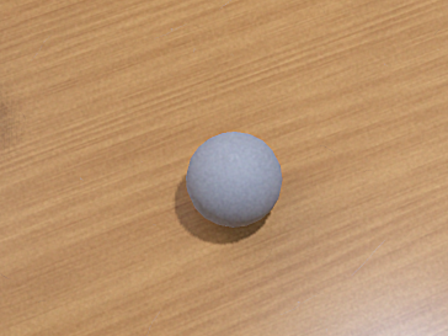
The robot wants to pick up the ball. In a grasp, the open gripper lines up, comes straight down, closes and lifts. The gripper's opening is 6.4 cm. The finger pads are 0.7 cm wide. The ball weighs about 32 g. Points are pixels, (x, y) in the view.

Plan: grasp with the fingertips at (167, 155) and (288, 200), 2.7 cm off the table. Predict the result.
It's held firmly, and lifts cleanly.
